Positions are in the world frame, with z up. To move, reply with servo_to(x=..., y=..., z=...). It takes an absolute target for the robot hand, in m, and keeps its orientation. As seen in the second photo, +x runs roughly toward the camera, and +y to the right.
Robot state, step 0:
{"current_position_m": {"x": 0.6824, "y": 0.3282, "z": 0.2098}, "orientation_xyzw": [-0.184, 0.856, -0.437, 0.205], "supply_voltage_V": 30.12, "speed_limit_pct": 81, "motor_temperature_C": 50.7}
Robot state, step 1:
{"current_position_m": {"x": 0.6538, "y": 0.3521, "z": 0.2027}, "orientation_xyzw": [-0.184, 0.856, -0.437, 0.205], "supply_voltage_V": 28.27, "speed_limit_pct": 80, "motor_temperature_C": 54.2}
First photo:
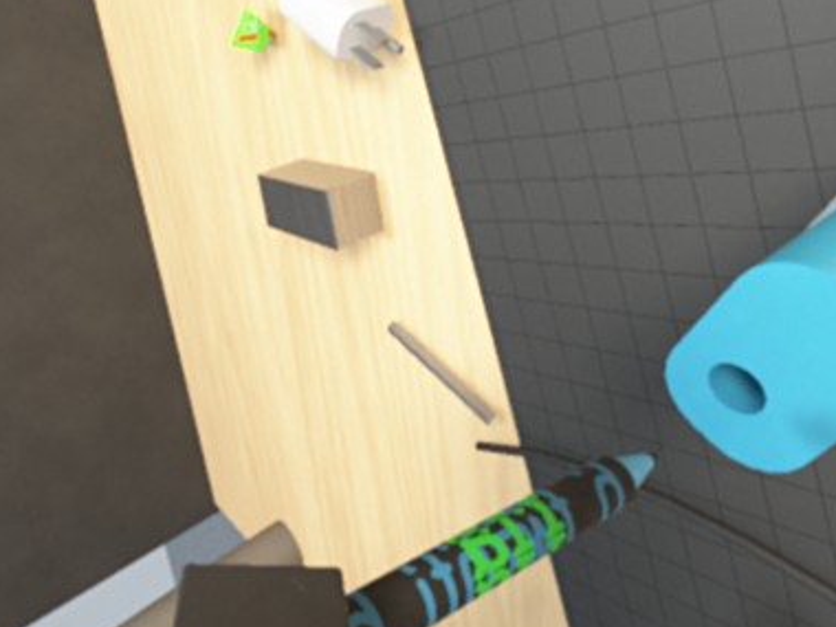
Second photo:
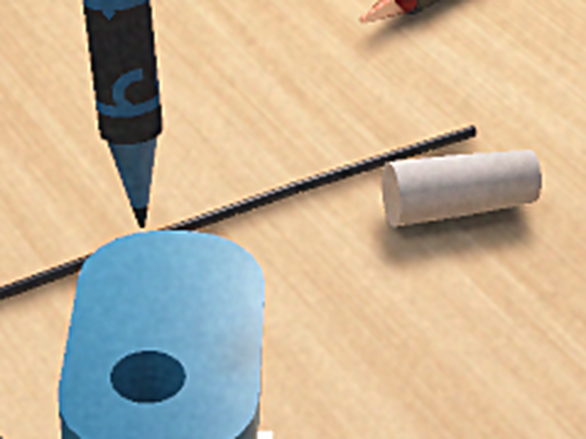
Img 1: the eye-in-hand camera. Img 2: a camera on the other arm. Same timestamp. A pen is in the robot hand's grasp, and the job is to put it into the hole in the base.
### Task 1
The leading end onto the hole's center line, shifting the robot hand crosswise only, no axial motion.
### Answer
servo_to(x=0.6538, y=0.3521, z=0.2027)
